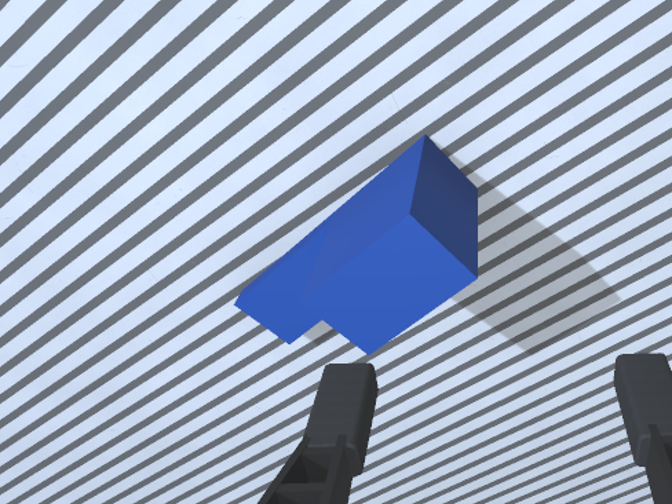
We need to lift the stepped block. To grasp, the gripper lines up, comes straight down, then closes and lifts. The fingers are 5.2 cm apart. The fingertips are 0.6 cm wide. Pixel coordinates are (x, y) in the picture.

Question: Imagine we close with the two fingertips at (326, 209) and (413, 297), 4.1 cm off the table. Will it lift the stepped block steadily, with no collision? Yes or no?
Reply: Yes
